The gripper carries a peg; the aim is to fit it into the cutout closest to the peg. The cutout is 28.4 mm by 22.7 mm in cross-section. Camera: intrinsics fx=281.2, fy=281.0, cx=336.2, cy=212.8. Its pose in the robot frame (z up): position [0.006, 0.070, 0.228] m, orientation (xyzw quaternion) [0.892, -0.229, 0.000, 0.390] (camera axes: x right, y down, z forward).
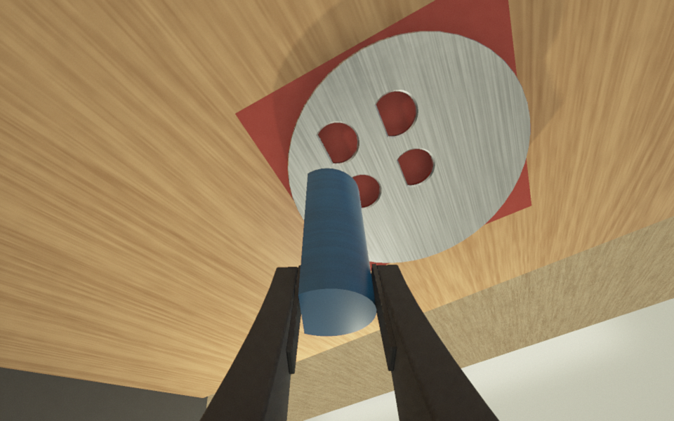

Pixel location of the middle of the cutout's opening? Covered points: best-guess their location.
(337, 144)

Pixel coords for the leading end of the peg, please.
(327, 194)

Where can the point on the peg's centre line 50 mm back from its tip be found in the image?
(328, 305)

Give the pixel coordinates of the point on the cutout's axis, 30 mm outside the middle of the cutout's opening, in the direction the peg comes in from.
(340, 161)

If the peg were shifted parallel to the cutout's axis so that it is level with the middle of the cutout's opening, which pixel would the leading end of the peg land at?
(321, 136)

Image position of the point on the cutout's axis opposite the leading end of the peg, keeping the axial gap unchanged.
(351, 205)

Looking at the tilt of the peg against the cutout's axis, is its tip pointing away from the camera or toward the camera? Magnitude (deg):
toward, 10°

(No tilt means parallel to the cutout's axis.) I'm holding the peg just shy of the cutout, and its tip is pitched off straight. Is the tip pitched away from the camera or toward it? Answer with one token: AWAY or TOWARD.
TOWARD

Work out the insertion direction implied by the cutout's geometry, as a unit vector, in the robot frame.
[0.00, -0.24, -0.97]

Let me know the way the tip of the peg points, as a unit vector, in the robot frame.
[0.11, -0.10, -0.99]

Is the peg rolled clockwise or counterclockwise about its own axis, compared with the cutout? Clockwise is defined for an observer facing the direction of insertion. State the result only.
clockwise

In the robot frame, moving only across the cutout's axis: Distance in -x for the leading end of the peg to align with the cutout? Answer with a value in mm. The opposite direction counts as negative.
-6.7

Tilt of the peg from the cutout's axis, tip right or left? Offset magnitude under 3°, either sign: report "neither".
right

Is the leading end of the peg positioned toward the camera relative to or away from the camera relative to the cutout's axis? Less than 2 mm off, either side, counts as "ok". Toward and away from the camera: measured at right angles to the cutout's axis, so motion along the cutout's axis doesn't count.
toward

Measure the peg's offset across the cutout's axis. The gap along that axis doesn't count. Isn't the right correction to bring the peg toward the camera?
No

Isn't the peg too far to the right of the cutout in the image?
No

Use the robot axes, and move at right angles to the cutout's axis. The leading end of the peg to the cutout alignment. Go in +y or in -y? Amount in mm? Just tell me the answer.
-y, 9.1 mm
